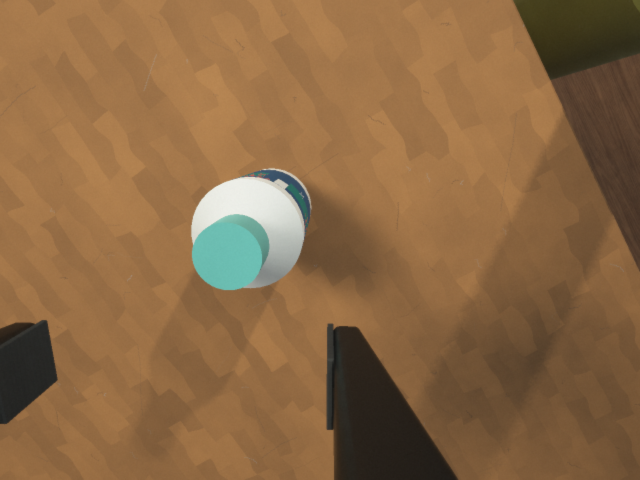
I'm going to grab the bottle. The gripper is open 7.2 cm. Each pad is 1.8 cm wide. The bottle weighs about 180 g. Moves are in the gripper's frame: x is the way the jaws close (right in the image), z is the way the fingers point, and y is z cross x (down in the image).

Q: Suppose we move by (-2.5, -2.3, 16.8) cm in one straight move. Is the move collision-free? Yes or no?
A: No

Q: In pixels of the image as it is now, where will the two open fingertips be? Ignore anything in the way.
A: (184, 191) and (291, 191)

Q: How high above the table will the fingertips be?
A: 1.6 cm

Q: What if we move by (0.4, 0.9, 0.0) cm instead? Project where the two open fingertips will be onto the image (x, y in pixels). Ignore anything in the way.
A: (72, 382) and (340, 386)

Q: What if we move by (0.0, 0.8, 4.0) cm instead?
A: (131, 313) and (327, 315)

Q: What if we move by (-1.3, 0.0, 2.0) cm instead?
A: (58, 317) and (287, 319)
